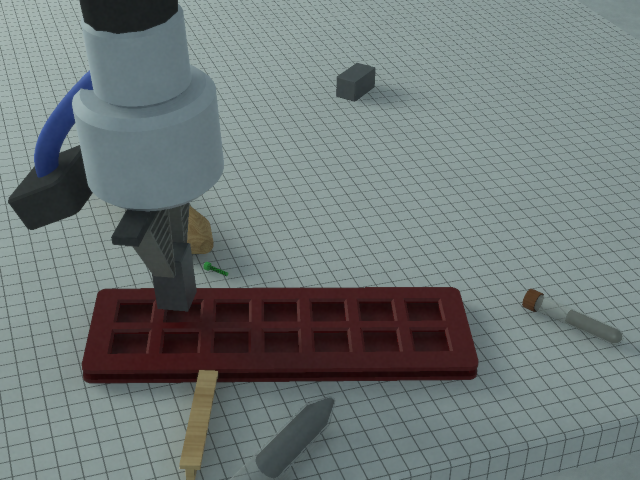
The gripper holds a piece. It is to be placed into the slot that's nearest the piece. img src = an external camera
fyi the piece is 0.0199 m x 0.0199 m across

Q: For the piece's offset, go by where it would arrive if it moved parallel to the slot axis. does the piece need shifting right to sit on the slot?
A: yes

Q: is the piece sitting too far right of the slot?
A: no

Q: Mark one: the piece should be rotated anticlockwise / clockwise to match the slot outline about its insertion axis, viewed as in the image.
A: anticlockwise

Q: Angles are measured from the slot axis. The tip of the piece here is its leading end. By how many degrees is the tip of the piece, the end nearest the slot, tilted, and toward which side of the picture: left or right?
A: 4.2° to the right
